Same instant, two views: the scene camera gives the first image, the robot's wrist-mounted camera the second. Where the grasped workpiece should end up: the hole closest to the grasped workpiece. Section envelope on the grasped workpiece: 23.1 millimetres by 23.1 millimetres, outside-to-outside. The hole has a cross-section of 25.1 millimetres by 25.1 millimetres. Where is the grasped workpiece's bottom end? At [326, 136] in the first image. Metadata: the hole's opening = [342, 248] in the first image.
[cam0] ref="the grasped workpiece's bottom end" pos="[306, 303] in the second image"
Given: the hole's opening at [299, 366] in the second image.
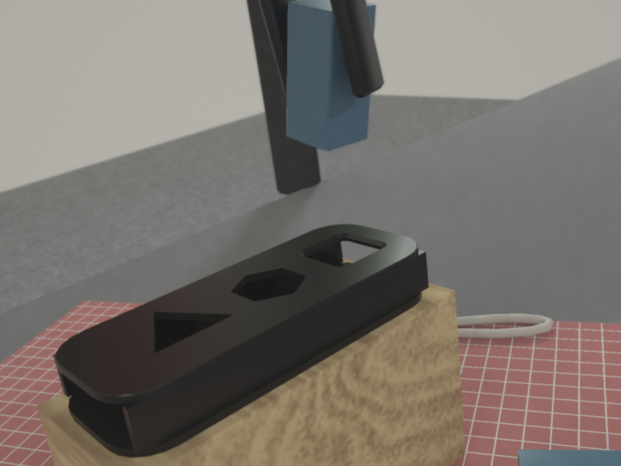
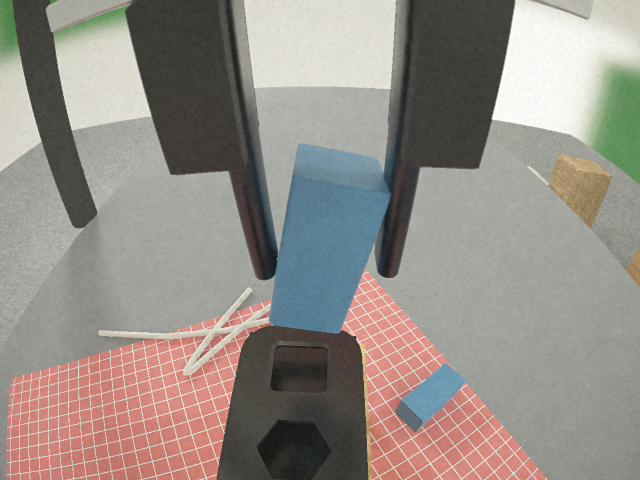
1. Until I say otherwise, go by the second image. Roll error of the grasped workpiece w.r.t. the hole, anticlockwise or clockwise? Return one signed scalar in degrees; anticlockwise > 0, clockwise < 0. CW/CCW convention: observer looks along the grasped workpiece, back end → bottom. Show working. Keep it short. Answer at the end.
Across its bottom, its midline runs from [271, 297] to [339, 307]
Matched to the hole, that would run from [271, 297] to [339, 308]
So it's rolled about 1° anticlockwise
So: 1

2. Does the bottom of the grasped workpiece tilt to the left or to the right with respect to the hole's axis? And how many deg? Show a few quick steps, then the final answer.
Bottom at [306, 303]
30 mm back along its center line: [325, 228]
If it were straight, that would be at [304, 229]
The difference has a component of 20.6 px to the right
At about 3.62 px/mm, that's 20.6 / 3.62 = 5.7 mm
Its back end leans asin(5.7 / 30) = 11° that way, so its bottom points to the left
So: 11° left

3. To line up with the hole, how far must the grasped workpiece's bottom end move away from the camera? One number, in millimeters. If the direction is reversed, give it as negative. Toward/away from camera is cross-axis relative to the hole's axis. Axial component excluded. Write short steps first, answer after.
The second image: bottom at [306, 303], hole at [299, 366]
The first image: bottom at [326, 136], hole at [342, 248]
Let g be the gap along the axis, d the offset away from the second image's camera, and s the offset to the right in the second image
s ≈ 3.5 mm
In the second image it looks 20.9 mm out along the axis: 0.52 g + 0.86 d - 0.02 s = 20.9
In the first image it looks 43.2 mm out along the axis: 0.93 g + 0.27 d - 0.25 s = 43.2
Solving: g = 48.9 mm, d = -5.2 mm
So: 5.2

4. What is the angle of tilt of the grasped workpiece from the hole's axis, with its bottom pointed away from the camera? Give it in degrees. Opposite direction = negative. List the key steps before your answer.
Bottom at [306, 303]
30 mm back along its center line: [325, 228]
If it were straight, that would be at [304, 229]
The difference has a component of 1.3 px further from the camera
At about 2.1 px/mm, that's 1.3 / 2.1 = 0.6 mm
Its back end leans asin(0.6 / 30) = 1° that way, so its bottom points nearer to the camera
So: -1

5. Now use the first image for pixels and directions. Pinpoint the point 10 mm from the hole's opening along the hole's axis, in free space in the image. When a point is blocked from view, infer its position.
[340, 226]

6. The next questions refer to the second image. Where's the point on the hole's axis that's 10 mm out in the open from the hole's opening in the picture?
[298, 354]

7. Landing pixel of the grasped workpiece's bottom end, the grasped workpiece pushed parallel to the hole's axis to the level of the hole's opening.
[308, 375]

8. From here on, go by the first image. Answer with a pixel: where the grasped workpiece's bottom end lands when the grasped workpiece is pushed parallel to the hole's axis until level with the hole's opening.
[341, 254]

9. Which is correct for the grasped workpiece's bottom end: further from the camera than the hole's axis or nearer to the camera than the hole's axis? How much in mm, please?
6.1 mm nearer
